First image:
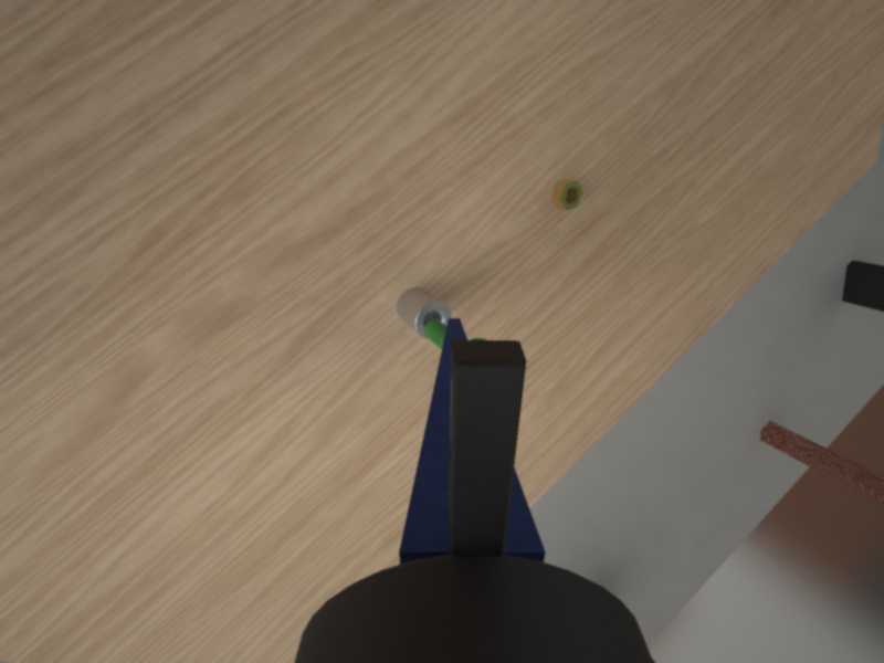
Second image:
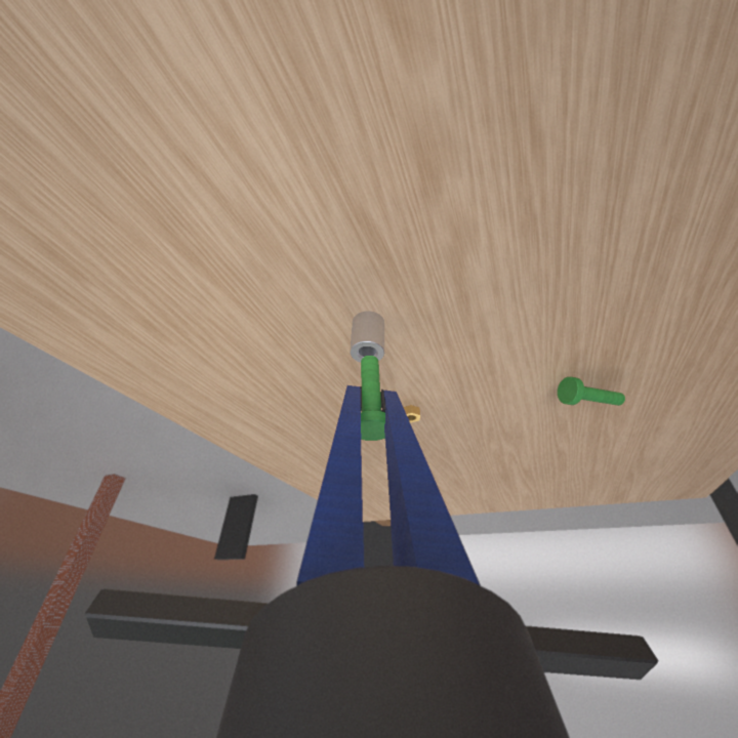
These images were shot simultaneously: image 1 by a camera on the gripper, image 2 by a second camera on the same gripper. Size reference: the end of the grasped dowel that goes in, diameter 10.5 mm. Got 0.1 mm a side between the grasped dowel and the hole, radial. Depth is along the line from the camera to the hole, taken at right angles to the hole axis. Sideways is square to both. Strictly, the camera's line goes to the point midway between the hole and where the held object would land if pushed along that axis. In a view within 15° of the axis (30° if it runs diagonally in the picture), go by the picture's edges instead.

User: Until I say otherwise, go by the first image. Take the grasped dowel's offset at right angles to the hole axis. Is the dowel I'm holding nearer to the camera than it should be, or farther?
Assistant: It's nearer than it should be.
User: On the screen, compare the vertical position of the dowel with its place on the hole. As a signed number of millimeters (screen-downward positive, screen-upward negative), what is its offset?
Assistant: +3.3 mm
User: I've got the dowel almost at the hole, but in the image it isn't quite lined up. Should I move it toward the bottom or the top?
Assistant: top
